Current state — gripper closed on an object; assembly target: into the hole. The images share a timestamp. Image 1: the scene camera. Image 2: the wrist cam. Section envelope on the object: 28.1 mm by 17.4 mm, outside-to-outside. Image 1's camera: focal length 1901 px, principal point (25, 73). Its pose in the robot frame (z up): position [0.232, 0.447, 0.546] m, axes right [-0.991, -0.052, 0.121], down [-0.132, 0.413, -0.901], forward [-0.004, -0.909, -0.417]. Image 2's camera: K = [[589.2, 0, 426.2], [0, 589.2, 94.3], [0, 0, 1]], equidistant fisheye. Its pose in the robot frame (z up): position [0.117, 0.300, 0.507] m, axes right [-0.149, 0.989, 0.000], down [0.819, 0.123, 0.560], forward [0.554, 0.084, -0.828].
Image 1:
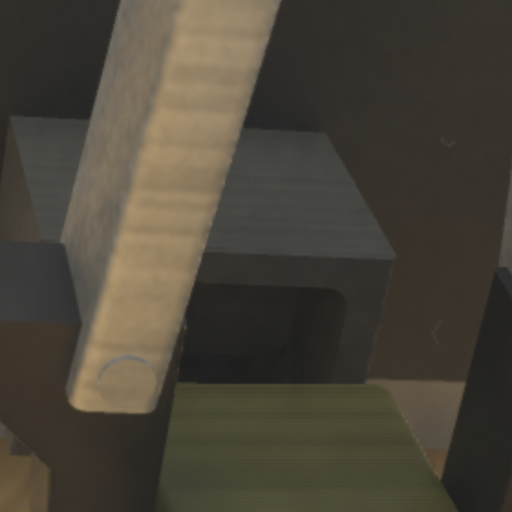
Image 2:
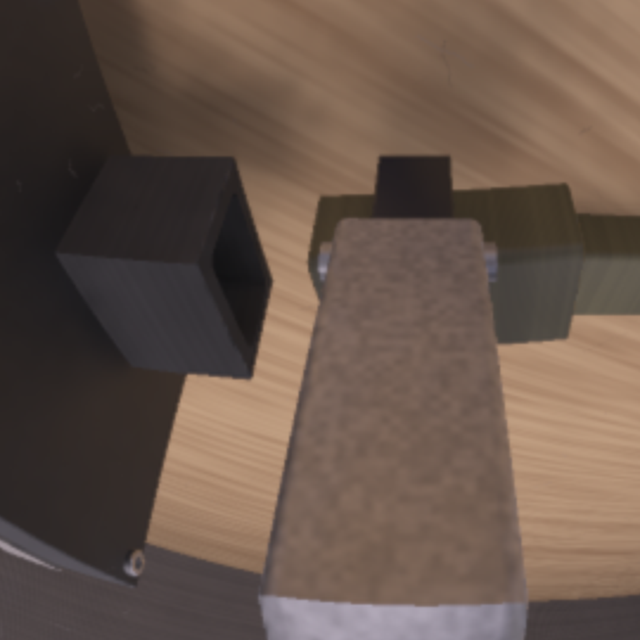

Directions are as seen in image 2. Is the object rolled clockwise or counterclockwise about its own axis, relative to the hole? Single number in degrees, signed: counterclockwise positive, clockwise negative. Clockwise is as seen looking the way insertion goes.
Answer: 0
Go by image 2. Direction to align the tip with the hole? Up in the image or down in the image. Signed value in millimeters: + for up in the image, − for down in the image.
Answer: -0.1
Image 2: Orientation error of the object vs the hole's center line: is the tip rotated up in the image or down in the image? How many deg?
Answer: Down, 1°
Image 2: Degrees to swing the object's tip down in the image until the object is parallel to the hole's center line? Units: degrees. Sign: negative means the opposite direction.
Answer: -1
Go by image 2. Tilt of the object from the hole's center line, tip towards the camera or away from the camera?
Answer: Away
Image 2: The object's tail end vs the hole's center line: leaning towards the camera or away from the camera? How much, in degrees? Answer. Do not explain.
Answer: Towards, 2°
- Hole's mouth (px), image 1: (201, 358)
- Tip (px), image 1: (239, 457)
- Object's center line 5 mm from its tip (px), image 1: (253, 490)
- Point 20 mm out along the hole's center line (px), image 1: (245, 478)
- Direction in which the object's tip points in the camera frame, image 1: [-0.16, -0.43, 0.89]
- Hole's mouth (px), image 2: (242, 274)
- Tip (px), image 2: (328, 276)
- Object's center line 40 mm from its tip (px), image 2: (545, 266)
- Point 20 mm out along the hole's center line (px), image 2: (344, 277)
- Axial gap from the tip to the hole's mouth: 16.9 mm
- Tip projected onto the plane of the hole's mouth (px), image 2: (242, 273)
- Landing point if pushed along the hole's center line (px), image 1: (203, 358)
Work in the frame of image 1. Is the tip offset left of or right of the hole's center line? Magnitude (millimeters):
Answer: Right, 0.1 mm
